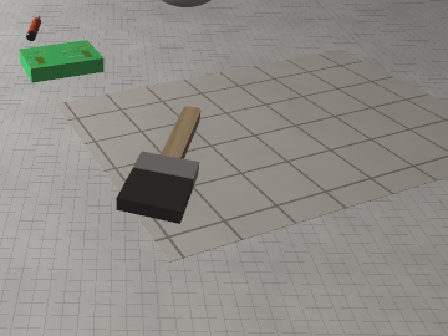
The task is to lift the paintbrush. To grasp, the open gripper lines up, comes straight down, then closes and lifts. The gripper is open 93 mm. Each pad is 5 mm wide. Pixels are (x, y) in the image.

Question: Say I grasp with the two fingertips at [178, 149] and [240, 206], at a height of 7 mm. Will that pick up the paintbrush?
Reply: No.
